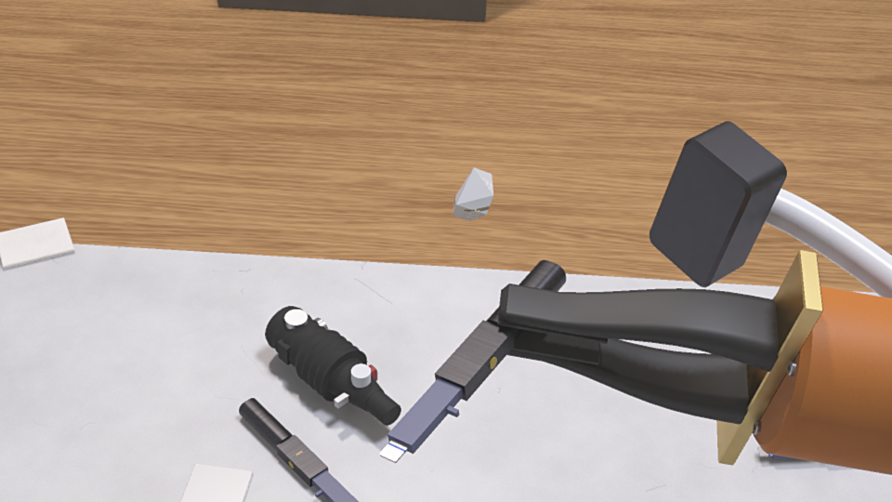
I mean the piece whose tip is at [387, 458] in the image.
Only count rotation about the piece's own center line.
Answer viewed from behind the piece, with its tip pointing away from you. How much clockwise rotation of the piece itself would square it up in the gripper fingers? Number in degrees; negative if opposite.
-16.9
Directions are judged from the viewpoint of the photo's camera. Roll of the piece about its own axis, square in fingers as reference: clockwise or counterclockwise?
counterclockwise
